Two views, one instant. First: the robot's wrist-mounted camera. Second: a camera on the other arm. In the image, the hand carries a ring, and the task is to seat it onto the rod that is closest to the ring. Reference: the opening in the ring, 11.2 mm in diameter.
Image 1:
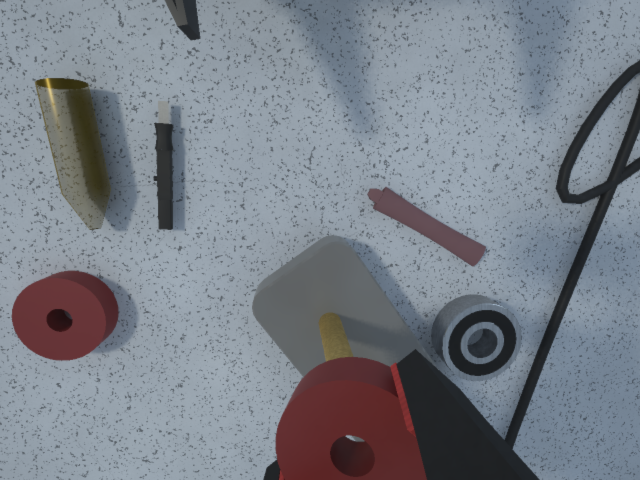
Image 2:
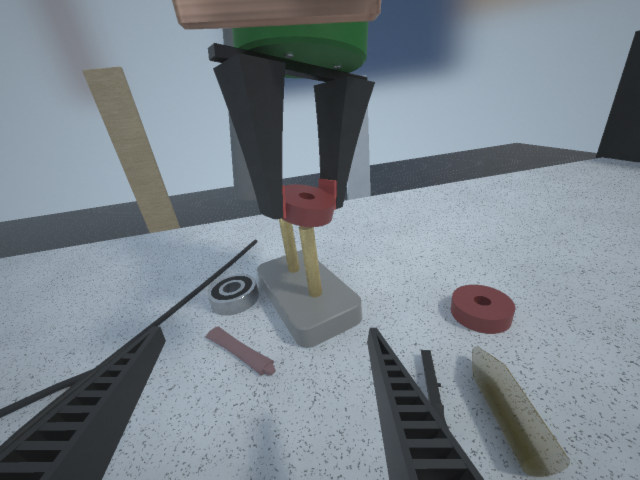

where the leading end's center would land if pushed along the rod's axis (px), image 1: (351, 400)
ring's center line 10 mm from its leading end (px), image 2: (306, 199)
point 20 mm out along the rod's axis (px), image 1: (364, 449)
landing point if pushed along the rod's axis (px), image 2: (305, 226)
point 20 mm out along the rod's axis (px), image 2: (302, 199)

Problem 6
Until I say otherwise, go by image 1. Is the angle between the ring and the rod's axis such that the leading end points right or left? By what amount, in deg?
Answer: right, 16°

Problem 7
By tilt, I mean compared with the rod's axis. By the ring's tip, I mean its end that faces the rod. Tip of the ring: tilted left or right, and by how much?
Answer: Right by 16°
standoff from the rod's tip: 10.3 mm
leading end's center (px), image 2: (304, 213)
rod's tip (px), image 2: (306, 226)

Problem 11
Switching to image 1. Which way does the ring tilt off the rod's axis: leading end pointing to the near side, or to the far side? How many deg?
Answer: far side, 7°
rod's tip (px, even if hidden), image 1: (350, 400)

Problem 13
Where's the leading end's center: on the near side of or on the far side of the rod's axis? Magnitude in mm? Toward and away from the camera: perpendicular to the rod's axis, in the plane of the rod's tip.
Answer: far side, 0.1 mm
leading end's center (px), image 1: (357, 423)
